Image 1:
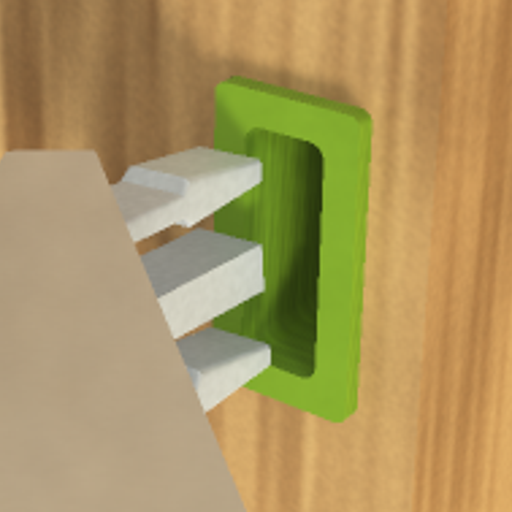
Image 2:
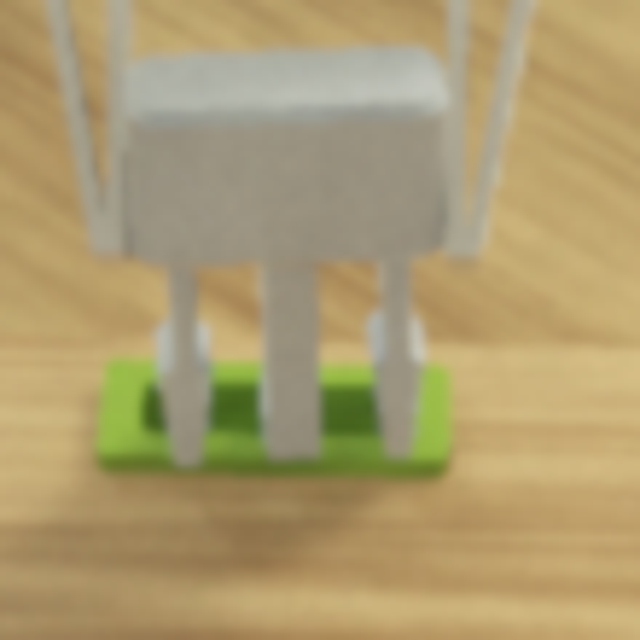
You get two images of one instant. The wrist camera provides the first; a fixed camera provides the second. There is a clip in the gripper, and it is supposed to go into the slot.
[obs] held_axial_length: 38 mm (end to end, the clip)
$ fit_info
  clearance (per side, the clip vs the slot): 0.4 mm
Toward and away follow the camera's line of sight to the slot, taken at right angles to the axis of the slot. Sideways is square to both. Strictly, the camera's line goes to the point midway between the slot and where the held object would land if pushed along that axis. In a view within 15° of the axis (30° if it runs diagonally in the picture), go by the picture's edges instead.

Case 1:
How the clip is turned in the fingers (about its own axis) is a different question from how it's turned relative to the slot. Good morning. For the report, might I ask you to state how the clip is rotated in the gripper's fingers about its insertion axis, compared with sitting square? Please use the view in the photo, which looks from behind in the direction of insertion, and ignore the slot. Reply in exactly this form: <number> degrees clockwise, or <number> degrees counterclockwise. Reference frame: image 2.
5 degrees counterclockwise

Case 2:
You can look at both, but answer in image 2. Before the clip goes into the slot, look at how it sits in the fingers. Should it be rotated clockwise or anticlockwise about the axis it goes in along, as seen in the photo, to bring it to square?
It should be rotated clockwise.

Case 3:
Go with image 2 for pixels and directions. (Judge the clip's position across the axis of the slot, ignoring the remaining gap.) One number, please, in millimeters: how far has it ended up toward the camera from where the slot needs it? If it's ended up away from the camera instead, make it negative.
+5 mm

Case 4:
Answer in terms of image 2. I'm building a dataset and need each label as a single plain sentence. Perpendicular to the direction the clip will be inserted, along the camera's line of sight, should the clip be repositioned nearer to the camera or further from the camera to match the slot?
It should be repositioned further from the camera.

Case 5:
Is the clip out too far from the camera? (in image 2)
No

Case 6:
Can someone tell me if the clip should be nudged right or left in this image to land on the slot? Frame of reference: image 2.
It should be nudged left.

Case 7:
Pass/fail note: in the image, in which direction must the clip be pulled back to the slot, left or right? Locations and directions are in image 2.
Left

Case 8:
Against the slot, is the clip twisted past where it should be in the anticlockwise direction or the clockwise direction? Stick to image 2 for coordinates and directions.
anticlockwise

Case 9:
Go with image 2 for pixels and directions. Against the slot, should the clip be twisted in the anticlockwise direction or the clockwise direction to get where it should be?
clockwise

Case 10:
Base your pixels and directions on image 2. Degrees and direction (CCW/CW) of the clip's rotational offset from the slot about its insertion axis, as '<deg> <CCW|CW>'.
5 CCW

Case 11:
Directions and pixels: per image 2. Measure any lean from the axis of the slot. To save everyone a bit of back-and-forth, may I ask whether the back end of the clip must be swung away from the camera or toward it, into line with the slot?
Away

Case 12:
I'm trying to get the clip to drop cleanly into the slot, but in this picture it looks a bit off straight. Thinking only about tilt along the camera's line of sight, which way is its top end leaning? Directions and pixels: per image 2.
Toward the camera
